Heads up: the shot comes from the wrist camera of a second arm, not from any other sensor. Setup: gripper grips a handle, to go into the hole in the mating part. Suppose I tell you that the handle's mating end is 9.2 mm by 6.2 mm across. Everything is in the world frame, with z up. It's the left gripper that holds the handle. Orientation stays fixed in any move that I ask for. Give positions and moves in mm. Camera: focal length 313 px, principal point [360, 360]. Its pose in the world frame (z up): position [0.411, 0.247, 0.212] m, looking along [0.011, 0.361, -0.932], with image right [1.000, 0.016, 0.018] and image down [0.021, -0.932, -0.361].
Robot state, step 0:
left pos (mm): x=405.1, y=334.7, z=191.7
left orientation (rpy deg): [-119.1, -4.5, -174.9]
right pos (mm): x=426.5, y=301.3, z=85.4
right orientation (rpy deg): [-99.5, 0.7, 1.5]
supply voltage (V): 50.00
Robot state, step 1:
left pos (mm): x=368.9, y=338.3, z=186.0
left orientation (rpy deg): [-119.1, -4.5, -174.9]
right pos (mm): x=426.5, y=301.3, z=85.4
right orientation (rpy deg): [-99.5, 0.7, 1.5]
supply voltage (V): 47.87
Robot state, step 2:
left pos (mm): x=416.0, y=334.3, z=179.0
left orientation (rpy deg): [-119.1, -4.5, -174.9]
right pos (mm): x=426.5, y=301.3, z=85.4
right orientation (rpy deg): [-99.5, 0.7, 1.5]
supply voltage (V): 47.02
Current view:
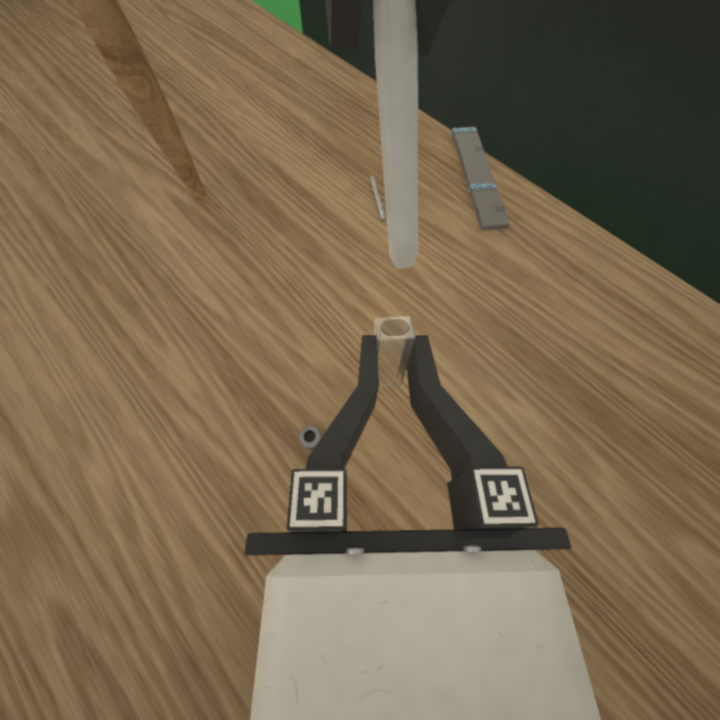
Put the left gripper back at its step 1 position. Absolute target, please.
x=368.9, y=338.3, z=186.0
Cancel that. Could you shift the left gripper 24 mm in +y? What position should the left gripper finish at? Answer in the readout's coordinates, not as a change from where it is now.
x=416.0, y=358.3, z=179.0
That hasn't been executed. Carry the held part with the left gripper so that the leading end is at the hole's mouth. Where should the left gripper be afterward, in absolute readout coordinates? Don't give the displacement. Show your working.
Now at x=416.0, y=334.3, z=179.0
Move by x=0.3, y=-8.0, z=-29.0
x: 416.0 + 0.3 = 416.3
y: 334.3 - 8.0 = 326.3
z: 179.0 - 29.0 = 150.0
=> x=416.3, y=326.3, z=150.0
